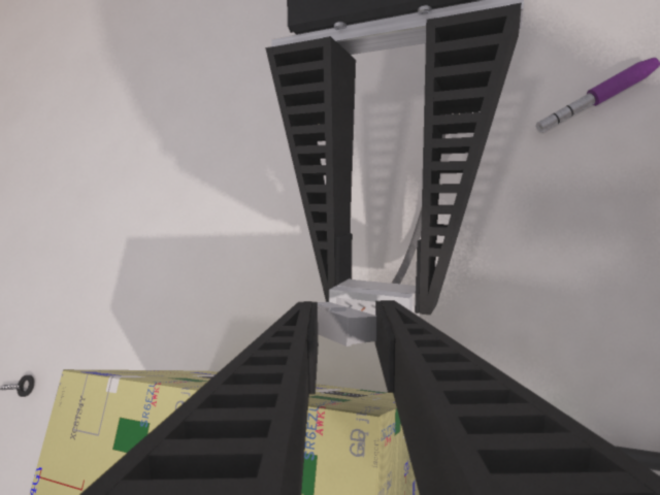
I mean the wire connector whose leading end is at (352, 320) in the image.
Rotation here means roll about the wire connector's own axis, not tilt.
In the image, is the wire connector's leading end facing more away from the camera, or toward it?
Away
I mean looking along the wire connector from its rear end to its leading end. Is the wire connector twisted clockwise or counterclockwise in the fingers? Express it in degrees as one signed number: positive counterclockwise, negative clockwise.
-10
